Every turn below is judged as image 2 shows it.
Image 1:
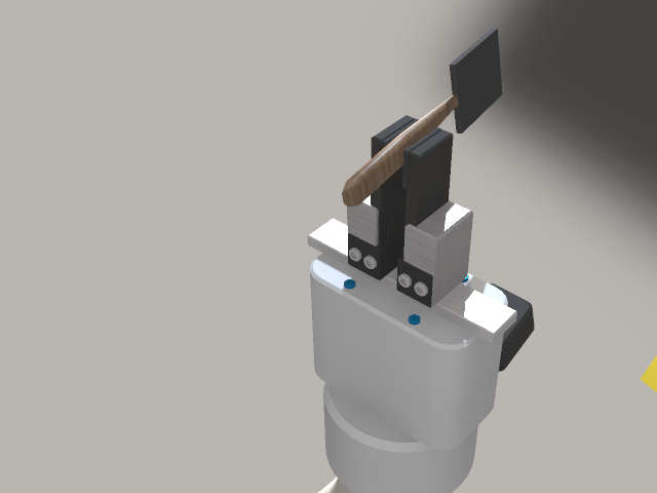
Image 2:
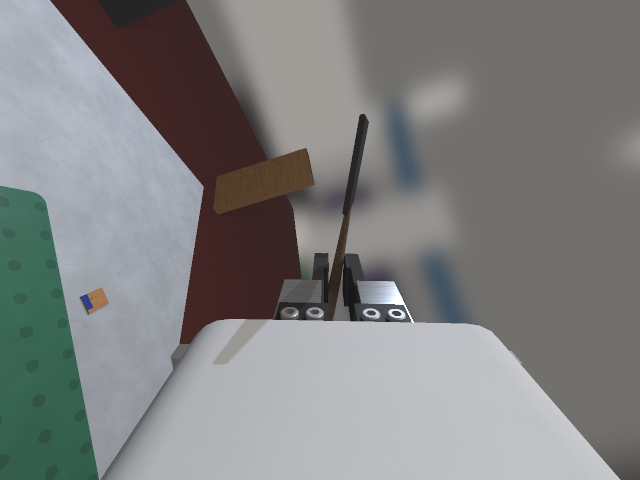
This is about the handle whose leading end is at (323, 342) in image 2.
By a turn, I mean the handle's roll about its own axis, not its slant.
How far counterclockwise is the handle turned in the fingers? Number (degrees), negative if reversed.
-10.5
